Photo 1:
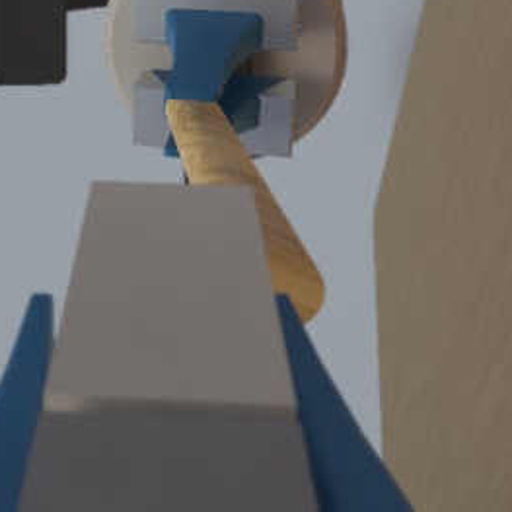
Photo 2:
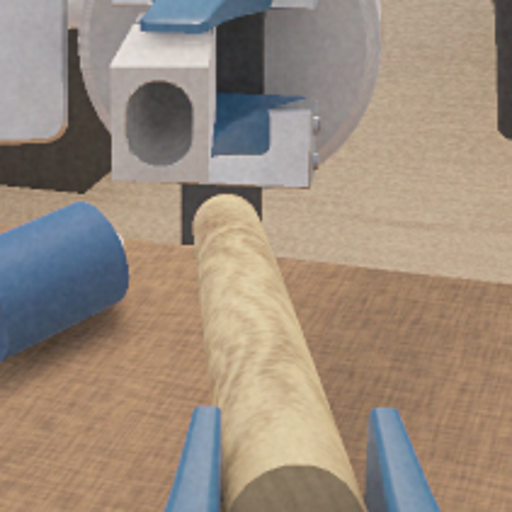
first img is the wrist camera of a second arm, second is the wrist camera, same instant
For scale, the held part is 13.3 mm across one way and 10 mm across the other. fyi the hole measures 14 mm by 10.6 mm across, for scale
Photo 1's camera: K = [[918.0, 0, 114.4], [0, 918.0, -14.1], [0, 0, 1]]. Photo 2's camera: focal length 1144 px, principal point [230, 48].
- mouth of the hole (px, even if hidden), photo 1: [170, 244]
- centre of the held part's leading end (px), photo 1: [277, 287]
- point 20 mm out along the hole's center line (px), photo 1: [171, 178]
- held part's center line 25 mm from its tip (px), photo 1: [243, 218]
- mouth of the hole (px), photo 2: [159, 124]
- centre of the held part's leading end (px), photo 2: [231, 237]
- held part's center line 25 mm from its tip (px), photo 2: [242, 285]
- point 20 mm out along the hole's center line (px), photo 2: [149, 159]
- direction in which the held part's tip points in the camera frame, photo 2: [-0.06, -0.08, 0.99]
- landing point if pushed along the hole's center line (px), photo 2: [231, 211]
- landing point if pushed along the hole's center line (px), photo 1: [287, 337]
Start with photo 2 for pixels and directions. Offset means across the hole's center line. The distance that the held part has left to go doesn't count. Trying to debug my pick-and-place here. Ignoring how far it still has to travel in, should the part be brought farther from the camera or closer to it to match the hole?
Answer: Closer
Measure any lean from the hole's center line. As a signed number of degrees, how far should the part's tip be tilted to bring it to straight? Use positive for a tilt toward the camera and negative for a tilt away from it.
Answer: +6°
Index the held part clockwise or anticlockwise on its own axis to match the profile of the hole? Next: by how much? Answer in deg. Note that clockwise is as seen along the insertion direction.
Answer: 26° clockwise
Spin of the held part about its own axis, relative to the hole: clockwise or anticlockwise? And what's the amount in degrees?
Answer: 26° anticlockwise
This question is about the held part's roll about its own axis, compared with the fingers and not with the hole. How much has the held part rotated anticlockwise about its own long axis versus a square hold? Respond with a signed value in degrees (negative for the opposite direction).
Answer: 26
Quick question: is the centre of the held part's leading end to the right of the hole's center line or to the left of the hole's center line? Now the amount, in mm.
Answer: 13 mm right
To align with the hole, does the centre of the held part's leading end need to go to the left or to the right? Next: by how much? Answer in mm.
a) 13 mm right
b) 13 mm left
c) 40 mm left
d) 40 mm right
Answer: b
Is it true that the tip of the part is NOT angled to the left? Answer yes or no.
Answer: no
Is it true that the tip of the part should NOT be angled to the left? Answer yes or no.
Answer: yes
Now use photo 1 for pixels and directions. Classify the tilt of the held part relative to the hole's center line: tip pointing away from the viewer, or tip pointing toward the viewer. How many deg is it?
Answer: 3° toward
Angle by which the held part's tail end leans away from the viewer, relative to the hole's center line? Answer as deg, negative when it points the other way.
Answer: 3
